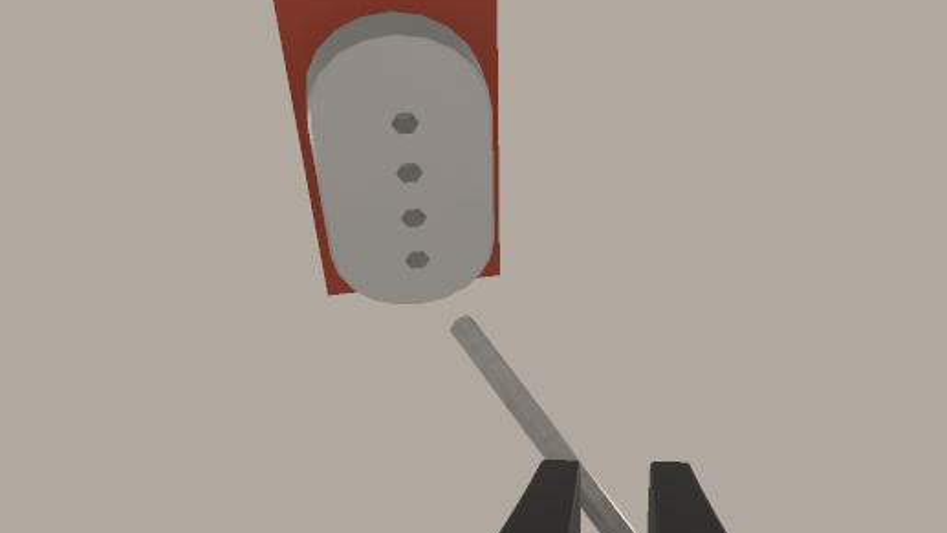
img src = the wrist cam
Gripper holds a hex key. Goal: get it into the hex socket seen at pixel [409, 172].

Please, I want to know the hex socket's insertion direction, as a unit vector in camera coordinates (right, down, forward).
[-0.28, -0.65, 0.71]

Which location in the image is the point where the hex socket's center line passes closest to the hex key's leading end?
(433, 305)

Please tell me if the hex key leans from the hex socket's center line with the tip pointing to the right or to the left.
Left

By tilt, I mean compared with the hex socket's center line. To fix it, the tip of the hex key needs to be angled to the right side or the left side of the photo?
It needs to be angled to the right side.

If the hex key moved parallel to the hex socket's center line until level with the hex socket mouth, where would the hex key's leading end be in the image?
(433, 191)

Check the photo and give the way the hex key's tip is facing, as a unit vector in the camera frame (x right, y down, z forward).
[-0.61, -0.67, 0.43]

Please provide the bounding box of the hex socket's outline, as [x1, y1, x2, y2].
[396, 162, 422, 182]

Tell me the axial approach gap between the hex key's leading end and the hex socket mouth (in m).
0.028 m

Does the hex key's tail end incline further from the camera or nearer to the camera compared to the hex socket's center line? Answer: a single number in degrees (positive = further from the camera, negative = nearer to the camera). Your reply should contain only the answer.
12

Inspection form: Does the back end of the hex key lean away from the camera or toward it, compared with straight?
The back end leans 12° away from the camera.

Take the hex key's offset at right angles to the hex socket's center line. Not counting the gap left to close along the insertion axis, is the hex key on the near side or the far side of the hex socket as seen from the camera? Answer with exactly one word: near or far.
far

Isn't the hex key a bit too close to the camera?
No

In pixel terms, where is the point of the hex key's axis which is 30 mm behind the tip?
(605, 516)
